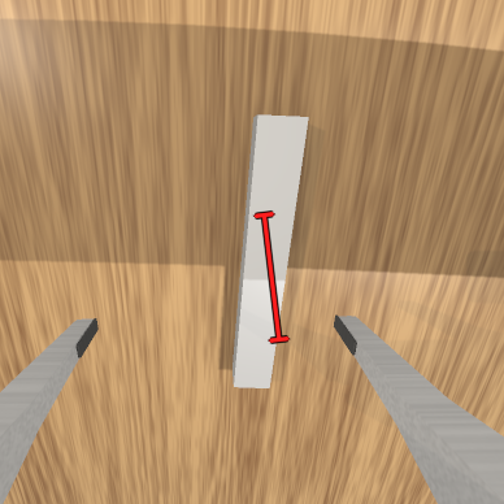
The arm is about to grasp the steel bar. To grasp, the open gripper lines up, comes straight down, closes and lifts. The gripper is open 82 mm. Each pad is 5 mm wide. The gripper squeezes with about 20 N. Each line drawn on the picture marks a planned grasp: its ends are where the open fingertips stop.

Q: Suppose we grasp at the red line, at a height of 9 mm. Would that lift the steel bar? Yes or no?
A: No
